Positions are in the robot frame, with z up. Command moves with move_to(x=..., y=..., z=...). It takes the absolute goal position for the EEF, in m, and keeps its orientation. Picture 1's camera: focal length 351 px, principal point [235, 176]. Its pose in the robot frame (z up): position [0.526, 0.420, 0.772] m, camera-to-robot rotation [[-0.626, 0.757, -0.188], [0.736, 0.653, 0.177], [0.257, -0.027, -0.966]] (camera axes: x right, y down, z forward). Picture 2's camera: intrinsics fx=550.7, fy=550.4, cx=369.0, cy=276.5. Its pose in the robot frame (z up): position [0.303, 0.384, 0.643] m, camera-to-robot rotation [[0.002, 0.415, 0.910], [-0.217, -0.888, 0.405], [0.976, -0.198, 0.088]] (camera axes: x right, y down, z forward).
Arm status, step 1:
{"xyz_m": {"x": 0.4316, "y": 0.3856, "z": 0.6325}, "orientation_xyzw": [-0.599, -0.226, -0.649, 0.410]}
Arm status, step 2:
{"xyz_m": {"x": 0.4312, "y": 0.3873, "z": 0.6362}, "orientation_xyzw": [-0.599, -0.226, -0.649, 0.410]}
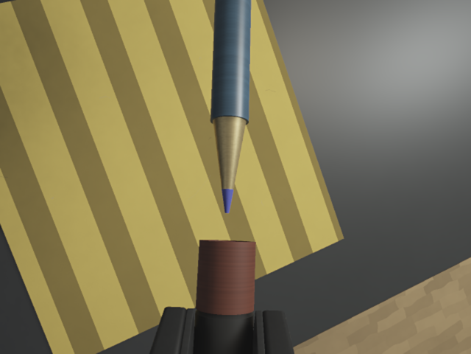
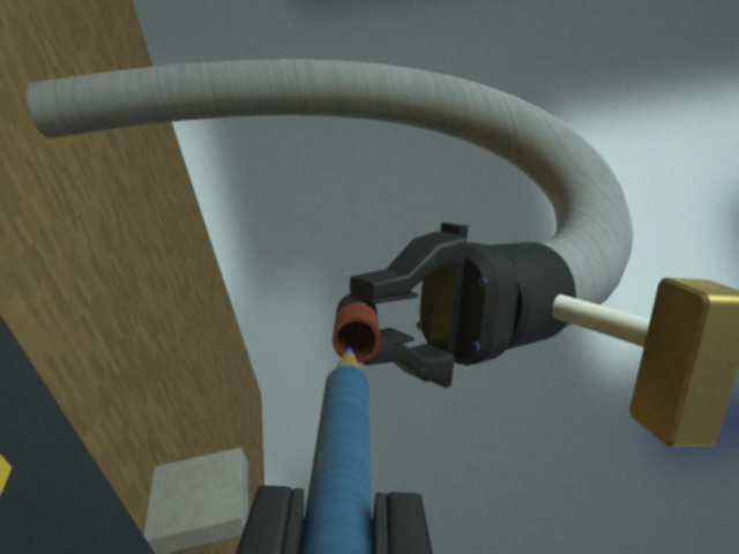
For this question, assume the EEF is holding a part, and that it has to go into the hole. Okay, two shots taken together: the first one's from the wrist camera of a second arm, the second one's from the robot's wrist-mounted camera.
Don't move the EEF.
move_to(x=0.4312, y=0.3873, z=0.6362)
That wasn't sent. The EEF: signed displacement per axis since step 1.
{"x": -0.0004, "y": 0.0017, "z": 0.0037}
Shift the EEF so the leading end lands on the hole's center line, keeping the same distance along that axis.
move_to(x=0.4309, y=0.3872, z=0.6389)
